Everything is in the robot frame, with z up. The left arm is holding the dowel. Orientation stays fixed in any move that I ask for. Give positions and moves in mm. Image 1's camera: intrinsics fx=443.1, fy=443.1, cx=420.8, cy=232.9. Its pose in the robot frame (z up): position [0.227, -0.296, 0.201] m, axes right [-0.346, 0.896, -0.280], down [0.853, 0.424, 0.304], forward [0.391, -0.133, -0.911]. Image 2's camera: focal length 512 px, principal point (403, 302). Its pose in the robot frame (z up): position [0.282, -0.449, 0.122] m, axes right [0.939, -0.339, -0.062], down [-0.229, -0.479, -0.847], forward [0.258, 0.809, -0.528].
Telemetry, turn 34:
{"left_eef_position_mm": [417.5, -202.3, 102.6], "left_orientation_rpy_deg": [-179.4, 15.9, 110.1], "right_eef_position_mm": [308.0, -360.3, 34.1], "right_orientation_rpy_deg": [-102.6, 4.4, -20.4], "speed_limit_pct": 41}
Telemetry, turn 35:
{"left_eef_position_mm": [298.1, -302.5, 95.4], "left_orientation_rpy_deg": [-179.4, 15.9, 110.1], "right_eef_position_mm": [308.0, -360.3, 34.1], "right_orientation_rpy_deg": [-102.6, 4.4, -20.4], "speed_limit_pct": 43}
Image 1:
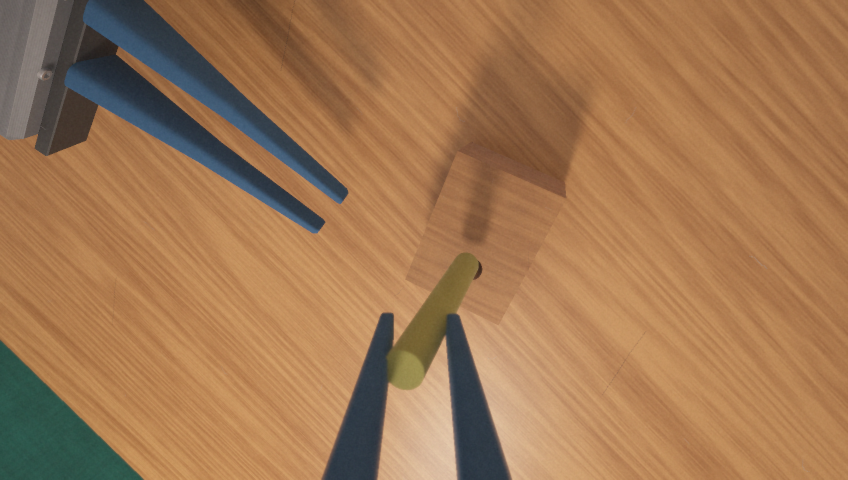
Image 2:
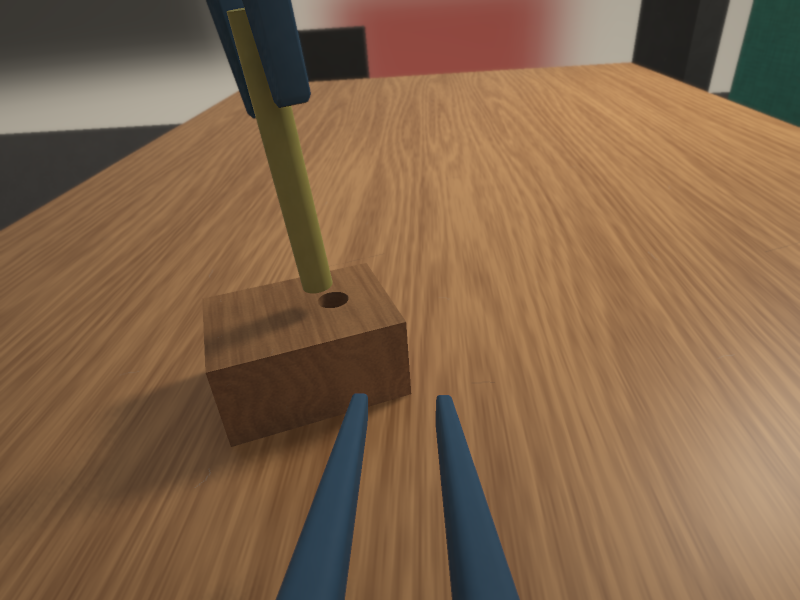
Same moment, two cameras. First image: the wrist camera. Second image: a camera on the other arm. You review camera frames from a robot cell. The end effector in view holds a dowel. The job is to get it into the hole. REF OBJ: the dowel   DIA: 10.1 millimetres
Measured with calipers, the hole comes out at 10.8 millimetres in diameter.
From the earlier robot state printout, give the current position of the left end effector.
[298.1, -302.5, 95.4]
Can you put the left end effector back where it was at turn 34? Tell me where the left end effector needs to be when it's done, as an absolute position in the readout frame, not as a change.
[417.5, -202.3, 102.6]
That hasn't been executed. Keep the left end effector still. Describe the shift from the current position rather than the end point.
[0.0, 0.0, 0.0]
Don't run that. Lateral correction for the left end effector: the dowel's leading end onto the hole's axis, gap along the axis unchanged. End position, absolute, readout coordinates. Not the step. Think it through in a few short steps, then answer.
Now at [298.1, -302.5, 95.4]
Move by [4.6, 1.8, 0.0]
x: 298.1 + 4.6 = 302.7
y: -302.5 + 1.8 = -300.7
z: 95.4 + 0.0 = 95.4
So: [302.7, -300.7, 95.4]
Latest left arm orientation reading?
[-179.4, 15.9, 110.1]
